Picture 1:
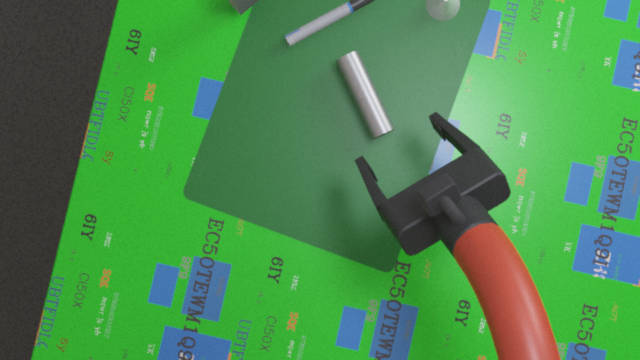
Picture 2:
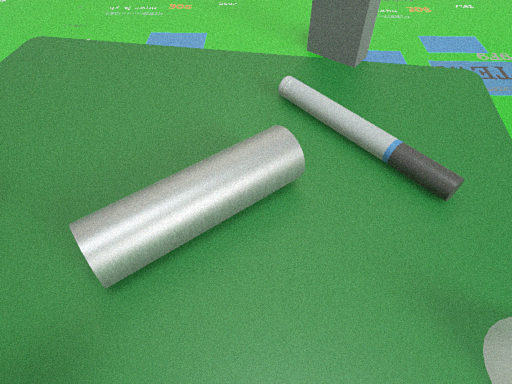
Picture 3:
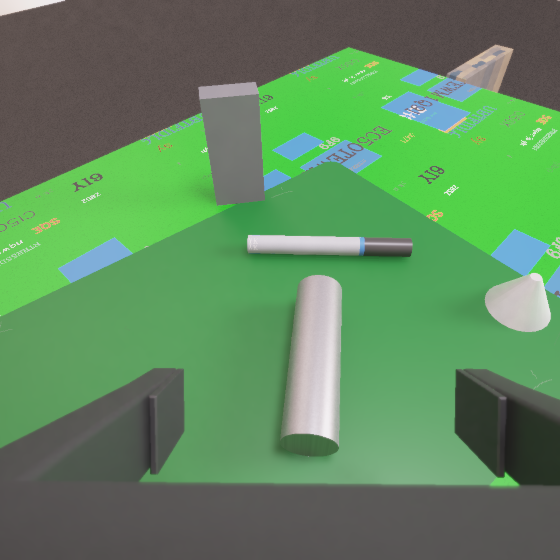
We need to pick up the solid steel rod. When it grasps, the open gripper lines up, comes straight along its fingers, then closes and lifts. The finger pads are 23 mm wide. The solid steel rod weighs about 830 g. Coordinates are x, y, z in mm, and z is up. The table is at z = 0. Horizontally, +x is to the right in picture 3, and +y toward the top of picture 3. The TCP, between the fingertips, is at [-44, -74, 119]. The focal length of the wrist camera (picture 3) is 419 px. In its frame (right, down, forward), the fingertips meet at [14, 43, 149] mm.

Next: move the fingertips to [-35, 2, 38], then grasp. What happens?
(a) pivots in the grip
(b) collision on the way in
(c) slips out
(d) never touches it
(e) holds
c
